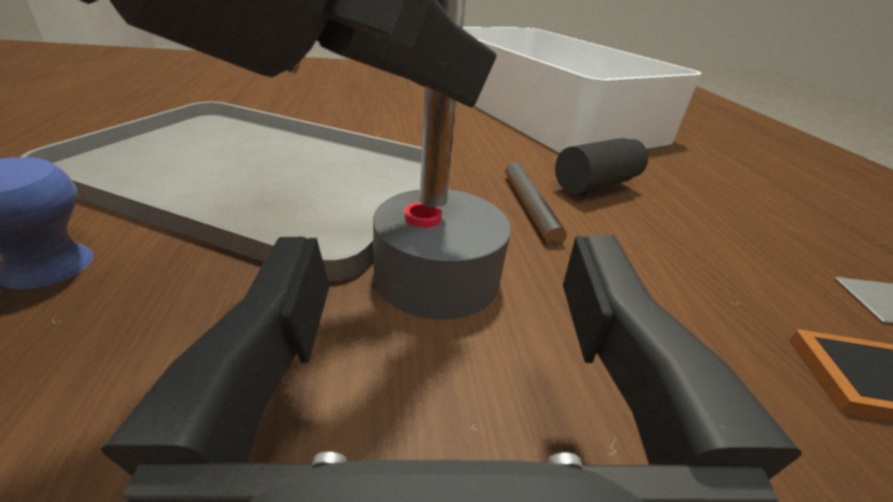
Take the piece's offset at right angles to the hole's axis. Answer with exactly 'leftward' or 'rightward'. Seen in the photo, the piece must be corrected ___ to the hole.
leftward
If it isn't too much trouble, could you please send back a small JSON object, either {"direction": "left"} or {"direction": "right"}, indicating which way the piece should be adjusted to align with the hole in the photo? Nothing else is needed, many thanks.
{"direction": "left"}
